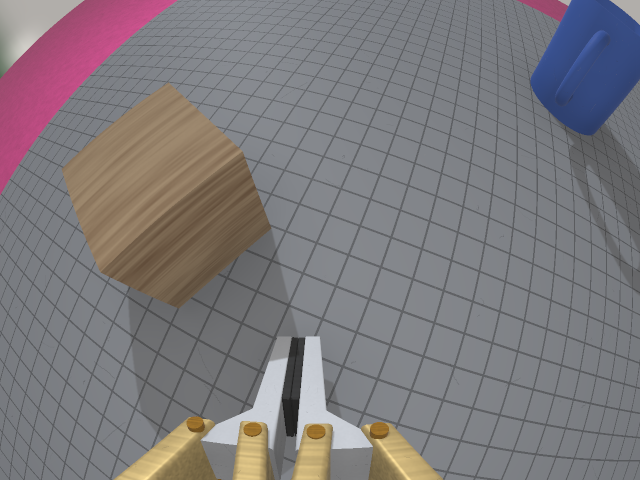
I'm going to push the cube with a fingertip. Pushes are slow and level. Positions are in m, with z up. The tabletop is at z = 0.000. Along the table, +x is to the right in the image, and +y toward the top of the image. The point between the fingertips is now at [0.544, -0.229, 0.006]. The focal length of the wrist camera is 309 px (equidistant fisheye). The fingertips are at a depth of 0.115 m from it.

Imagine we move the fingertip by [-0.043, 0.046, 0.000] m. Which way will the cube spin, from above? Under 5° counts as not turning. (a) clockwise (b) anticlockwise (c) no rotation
c

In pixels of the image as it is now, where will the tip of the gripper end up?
[207, 246]

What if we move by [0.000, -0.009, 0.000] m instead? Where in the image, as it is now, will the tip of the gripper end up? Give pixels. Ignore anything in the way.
[299, 378]
